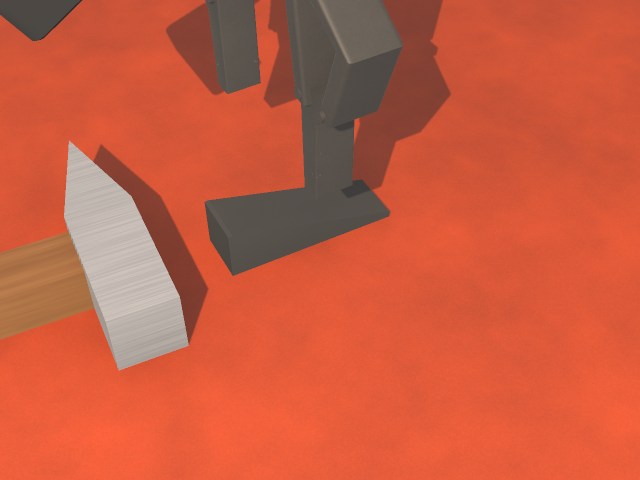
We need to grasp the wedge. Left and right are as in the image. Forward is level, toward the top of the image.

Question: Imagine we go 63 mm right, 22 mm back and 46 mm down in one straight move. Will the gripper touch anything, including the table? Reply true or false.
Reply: false
